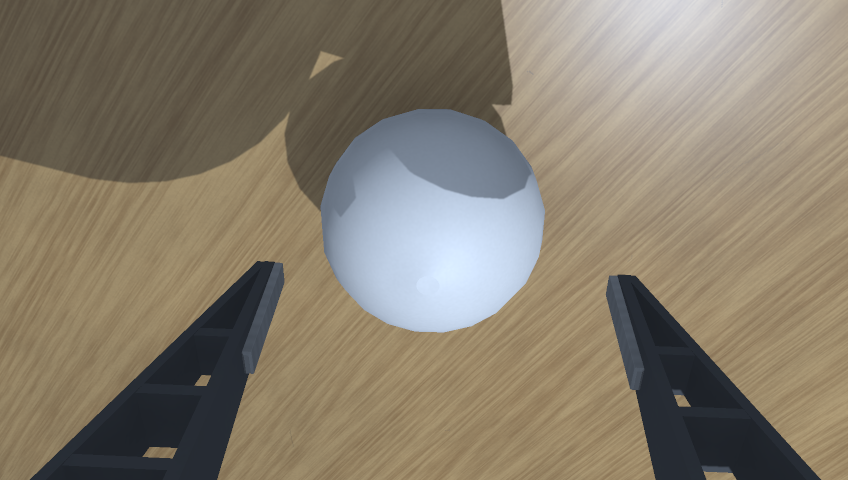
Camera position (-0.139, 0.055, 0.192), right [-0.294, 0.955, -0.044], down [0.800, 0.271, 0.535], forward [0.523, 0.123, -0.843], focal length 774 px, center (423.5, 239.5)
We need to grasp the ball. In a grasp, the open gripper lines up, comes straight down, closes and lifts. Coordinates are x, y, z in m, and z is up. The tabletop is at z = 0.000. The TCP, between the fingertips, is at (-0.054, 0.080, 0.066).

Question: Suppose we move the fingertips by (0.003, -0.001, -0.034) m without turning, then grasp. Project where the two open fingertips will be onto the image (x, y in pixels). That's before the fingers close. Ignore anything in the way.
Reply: (306, 199) and (576, 208)

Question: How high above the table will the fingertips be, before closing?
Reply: 0.032 m

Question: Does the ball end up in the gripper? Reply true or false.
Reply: true
